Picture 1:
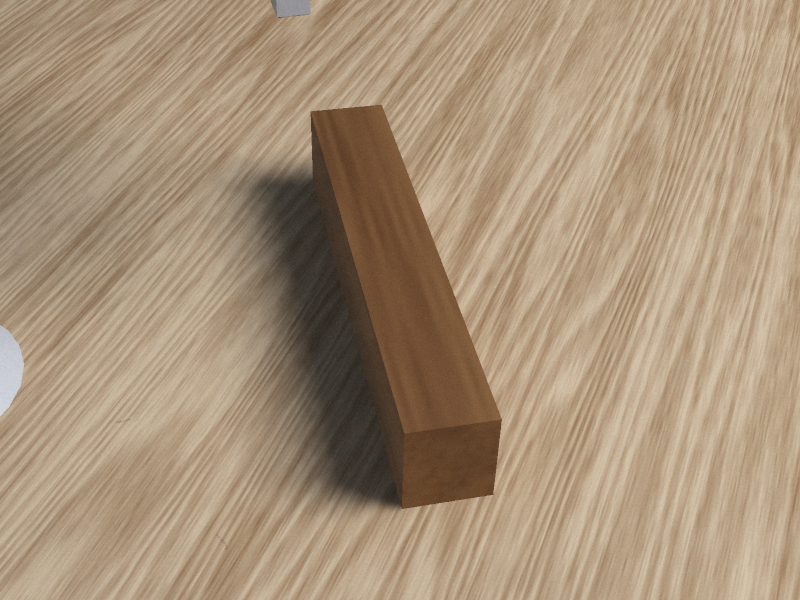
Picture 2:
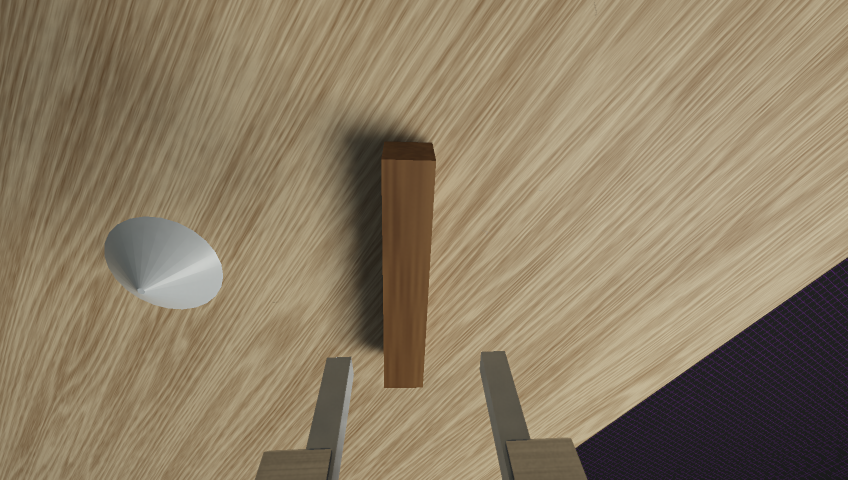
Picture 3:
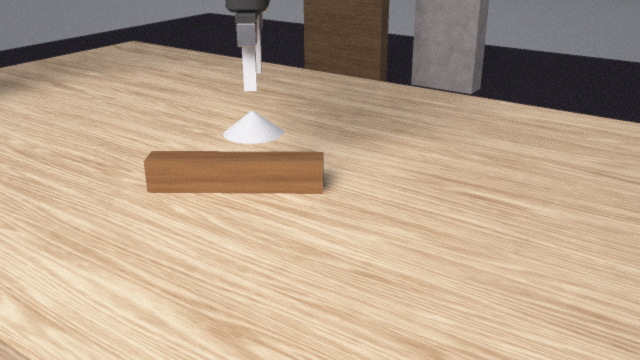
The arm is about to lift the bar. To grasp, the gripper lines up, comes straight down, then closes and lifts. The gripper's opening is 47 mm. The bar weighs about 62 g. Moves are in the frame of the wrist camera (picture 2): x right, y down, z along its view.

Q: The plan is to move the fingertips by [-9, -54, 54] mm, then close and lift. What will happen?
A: It's held firmly, and lifts cleanly.

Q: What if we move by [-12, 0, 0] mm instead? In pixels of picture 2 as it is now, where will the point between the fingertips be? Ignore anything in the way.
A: [383, 362]

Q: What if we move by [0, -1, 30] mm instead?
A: [417, 339]
